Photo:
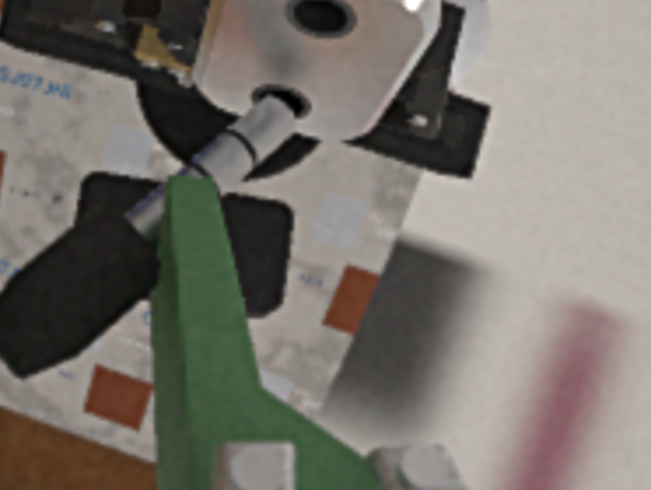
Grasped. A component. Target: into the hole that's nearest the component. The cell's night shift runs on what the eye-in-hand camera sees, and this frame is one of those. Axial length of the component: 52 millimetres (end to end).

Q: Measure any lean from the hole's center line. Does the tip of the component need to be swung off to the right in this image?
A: No.
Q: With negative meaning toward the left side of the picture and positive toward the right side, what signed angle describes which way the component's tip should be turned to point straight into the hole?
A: -30°
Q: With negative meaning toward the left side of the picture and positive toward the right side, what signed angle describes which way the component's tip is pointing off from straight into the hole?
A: +30°
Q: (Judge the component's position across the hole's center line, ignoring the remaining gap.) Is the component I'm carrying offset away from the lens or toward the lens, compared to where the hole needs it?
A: It's offset toward the lens.
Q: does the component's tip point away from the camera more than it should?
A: yes
